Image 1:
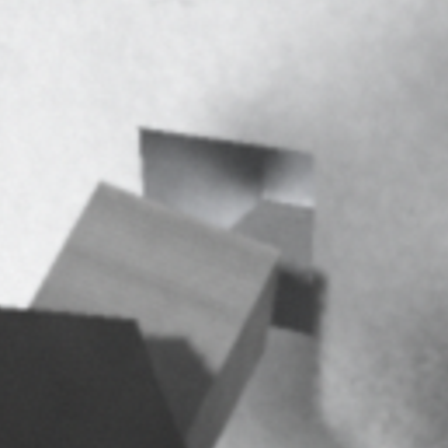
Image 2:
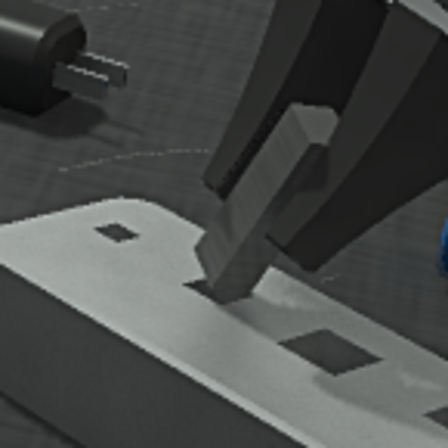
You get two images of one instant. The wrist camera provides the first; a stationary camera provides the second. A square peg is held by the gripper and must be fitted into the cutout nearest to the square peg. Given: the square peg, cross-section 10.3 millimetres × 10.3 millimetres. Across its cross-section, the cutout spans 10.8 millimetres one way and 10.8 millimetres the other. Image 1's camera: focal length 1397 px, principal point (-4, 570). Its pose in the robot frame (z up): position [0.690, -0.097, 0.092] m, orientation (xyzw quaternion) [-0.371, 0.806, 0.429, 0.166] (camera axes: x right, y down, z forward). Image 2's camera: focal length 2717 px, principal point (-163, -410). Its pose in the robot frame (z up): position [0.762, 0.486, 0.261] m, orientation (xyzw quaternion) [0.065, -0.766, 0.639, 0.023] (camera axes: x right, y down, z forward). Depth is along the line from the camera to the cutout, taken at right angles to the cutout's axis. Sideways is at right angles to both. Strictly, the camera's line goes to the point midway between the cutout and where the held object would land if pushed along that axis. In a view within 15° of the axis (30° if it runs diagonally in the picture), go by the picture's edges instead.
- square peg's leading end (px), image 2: (222, 270)
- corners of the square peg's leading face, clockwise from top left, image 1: (99, 179), (281, 250), (265, 347), (105, 282)
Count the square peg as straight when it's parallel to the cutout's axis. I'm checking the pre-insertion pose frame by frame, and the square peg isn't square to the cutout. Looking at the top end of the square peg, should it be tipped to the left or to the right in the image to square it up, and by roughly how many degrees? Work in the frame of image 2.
To the left, about 20°
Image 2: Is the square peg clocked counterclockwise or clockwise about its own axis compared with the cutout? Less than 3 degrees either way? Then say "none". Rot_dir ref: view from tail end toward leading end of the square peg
clockwise
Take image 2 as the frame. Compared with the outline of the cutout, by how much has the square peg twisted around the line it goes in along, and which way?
Clockwise, 18°.
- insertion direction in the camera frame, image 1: [0.59, -0.57, 0.58]
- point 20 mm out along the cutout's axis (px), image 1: (22, 410)
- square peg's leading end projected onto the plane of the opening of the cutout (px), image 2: (219, 290)
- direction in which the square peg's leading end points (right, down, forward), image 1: [0.47, -0.85, 0.25]
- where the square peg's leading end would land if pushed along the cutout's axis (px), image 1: (225, 233)
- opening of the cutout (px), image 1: (225, 231)
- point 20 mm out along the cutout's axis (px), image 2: (233, 198)
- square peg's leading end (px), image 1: (186, 267)
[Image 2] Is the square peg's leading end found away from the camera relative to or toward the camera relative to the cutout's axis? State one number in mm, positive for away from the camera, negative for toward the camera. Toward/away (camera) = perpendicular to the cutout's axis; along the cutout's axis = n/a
-0.1
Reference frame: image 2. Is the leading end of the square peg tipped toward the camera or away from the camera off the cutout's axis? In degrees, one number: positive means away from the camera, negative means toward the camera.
17
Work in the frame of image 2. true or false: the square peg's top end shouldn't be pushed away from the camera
false
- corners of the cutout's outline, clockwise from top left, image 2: (182, 284), (217, 274), (256, 295), (220, 305)
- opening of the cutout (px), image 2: (219, 289)
